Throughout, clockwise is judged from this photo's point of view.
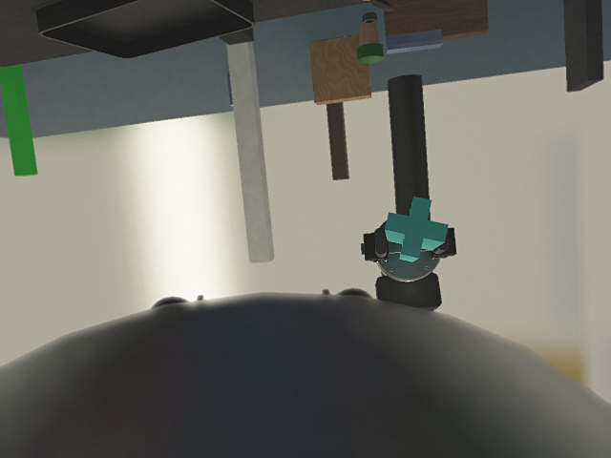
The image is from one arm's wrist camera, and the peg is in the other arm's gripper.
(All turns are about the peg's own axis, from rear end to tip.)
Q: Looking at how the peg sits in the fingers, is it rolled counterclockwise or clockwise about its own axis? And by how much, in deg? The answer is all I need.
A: 17 deg clockwise

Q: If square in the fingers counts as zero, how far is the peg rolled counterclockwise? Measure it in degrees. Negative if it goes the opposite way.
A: -17
